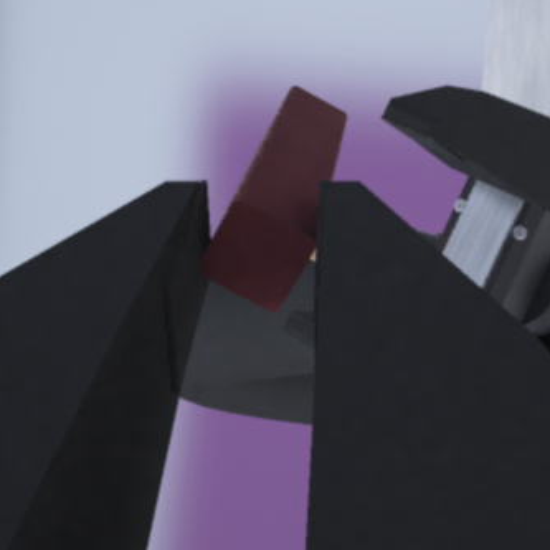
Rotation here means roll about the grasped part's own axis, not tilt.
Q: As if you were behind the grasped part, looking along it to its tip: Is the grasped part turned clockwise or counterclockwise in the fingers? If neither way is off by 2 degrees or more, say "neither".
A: Clockwise
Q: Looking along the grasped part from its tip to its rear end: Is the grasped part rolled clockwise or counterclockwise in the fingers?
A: Counterclockwise
